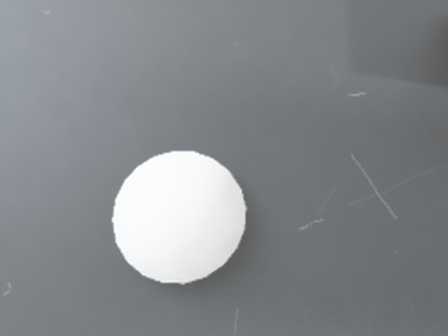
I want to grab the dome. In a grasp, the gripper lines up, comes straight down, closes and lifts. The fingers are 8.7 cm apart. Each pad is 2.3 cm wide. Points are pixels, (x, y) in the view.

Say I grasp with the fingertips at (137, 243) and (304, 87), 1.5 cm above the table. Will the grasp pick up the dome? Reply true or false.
false
